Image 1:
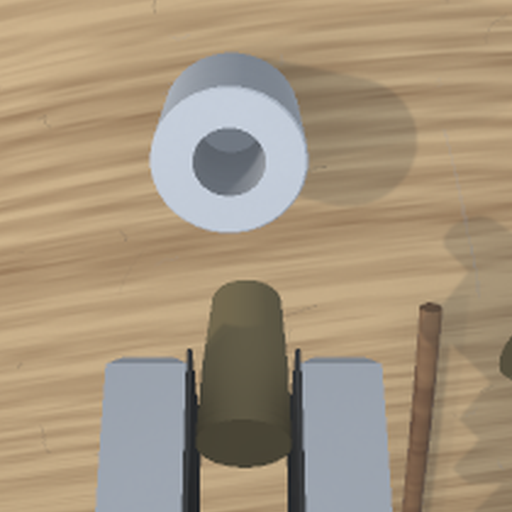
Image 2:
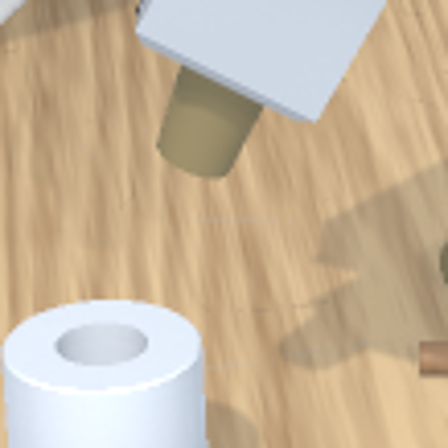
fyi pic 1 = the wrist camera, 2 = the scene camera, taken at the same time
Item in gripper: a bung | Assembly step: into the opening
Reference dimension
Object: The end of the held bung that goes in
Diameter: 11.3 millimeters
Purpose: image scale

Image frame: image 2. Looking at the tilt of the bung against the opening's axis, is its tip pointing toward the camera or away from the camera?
away

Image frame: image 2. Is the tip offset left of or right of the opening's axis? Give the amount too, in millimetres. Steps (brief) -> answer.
Tip at (193, 156), opening at (101, 344)
Gap along the axis ≈ 24.3 mm
Pushed straight in, it lands at (201, 333)
Its miss has a component of 99.9 px right
Scale that way ≈ 8.05 px/mm
Offset = 99.9 / 8.05 = 12.4 mm
=> right, 12.4 mm

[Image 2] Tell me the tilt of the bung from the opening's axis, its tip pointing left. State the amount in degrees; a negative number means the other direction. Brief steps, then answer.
Tip at (193, 156)
10 mm back along its center line: (222, 87)
If it were straight, that would be at (190, 81)
The difference has a component of 31.4 px right
At about 8.31 px/mm, that's 31.4 / 8.31 = 3.8 mm
Its tail end leans asin(3.8 / 10) = 22° that way, so its tip points left
=> 22

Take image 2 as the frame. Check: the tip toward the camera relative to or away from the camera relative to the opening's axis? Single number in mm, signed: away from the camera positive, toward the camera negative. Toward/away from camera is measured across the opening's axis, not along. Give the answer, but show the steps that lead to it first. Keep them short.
Image 2: tip at (193, 156), opening at (101, 344)
Image 1: tip at (246, 302), opening at (229, 162)
Let g be the gap along the axis, d the offset away from image 2's camera, and s the offset to the right in image 2
s ≈ 12.4 mm
In image 2 it looks 22.1 mm out along the axis: 0.89 g + 0.46 d - 0.01 s = 22.1
In image 1 it looks 3.3 mm across the axis (right is positive): 0.99 d + 0.15 s = 3.3
Solving: g = 24.2 mm, d = 1.5 mm
=> 1.5
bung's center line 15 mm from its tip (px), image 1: (244, 392)
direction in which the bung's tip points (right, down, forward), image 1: [0.02, -0.88, 0.48]
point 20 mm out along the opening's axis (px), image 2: (93, 198)
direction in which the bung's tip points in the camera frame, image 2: [-0.37, 0.81, 0.46]
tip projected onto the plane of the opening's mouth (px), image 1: (246, 232)
